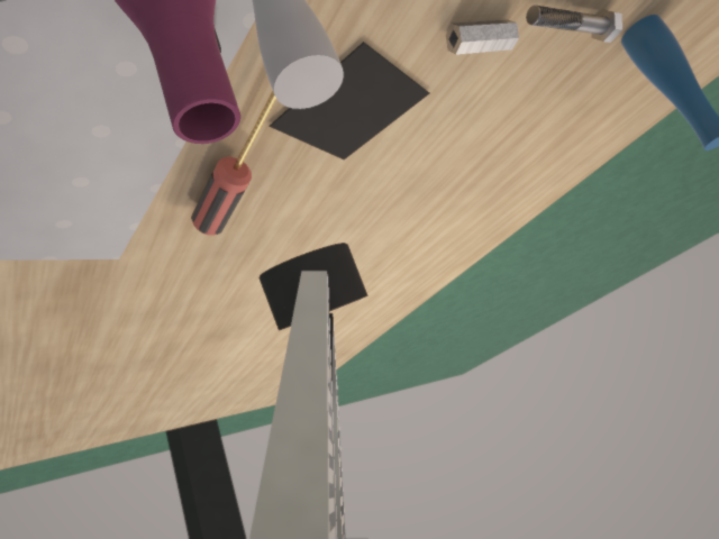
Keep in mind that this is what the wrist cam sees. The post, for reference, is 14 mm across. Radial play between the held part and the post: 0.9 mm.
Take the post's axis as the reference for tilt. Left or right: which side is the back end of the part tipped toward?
Right
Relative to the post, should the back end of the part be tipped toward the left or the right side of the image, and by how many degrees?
Toward the left side, 3 degrees
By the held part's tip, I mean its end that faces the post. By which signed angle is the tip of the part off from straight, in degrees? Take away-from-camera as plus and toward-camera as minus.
-17°
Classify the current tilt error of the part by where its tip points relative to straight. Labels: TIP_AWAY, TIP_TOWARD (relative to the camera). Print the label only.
TIP_TOWARD
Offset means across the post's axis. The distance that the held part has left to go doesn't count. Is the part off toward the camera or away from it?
away
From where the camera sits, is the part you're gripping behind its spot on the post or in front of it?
Behind
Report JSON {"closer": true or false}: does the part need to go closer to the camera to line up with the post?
{"closer": true}
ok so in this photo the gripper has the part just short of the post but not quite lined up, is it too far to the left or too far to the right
too far to the right
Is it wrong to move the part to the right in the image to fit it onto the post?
Yes
